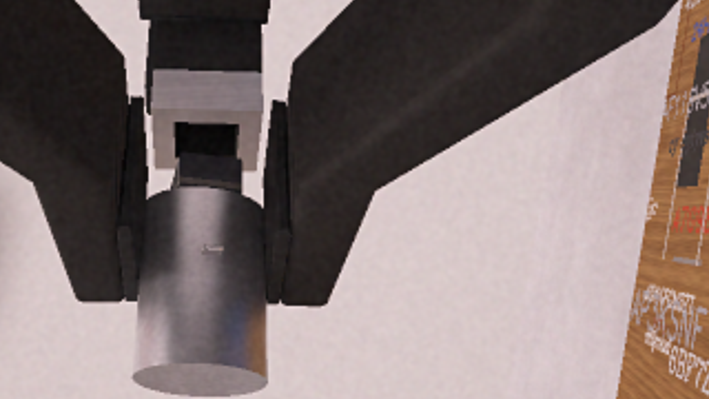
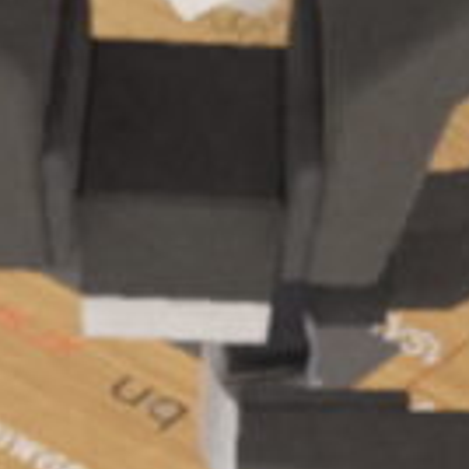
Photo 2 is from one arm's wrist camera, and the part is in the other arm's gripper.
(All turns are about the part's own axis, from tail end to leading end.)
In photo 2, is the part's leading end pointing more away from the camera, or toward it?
Toward
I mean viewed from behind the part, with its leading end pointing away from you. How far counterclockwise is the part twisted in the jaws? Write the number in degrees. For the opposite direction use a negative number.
-10
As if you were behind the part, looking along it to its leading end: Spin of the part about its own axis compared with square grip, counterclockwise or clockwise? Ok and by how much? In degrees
Clockwise, 10 degrees
